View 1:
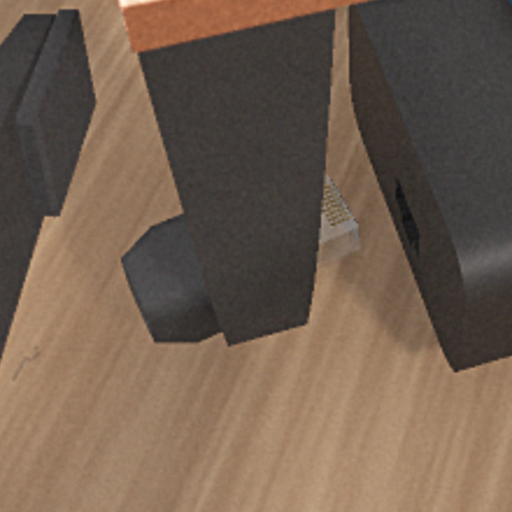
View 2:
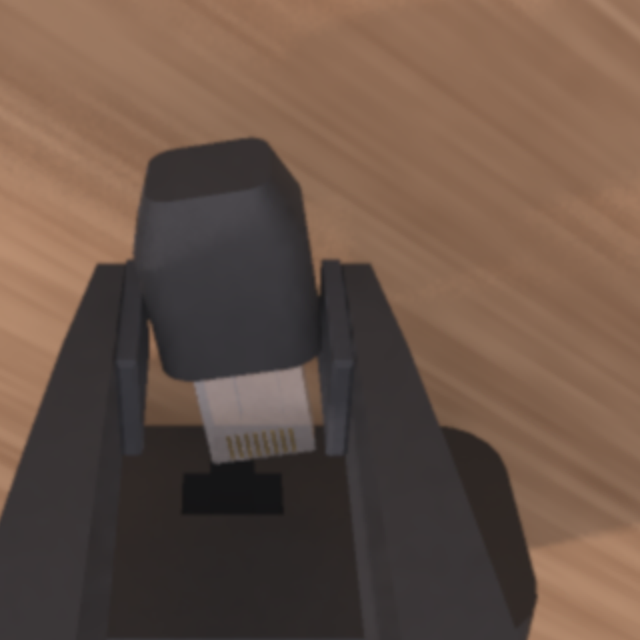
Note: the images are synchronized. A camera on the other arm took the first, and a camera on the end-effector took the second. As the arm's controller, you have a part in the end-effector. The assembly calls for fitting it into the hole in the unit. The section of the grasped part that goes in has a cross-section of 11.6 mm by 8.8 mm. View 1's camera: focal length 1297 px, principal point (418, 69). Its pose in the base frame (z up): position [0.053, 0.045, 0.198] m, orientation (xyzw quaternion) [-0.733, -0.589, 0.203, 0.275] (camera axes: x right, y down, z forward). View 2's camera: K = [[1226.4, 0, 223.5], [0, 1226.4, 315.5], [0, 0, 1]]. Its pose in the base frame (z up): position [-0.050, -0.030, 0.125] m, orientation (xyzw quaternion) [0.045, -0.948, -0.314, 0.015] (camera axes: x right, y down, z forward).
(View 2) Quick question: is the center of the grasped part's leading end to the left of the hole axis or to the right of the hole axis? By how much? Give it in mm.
3.6 mm right
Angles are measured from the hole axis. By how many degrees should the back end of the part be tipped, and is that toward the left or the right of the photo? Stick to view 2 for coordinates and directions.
10°, toward the right.
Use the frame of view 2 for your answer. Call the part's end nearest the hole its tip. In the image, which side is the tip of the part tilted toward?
Right
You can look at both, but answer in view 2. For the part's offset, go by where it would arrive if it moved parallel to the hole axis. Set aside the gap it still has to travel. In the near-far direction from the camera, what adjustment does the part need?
Move it farther from the camera.
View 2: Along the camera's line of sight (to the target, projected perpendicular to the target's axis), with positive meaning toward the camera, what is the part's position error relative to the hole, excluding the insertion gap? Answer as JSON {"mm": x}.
{"mm": 0.9}
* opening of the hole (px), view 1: (407, 216)
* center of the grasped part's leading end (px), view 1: (344, 210)
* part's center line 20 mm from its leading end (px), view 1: (231, 259)
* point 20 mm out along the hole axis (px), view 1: (289, 247)
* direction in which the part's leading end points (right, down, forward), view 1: [0.88, -0.36, 0.32]
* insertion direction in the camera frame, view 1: [0.95, -0.23, 0.22]
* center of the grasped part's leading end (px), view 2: (263, 438)
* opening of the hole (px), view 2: (232, 493)
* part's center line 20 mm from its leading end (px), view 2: (234, 298)
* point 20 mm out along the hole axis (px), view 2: (233, 363)
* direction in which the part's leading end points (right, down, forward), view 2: [0.17, 0.80, 0.58]
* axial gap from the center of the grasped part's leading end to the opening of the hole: 9.7 mm
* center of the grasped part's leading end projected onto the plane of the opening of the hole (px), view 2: (262, 499)
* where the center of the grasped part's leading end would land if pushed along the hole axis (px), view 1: (400, 196)
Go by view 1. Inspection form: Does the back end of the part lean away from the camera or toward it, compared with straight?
The back end leans 5° toward the camera.
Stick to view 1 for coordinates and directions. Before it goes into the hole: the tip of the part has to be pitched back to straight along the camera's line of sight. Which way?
Toward the lens
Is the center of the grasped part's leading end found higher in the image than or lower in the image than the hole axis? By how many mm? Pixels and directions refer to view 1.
3.5 mm higher
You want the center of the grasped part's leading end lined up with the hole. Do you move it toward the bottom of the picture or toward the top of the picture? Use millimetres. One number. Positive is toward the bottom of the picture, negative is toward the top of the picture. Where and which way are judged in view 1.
3.5
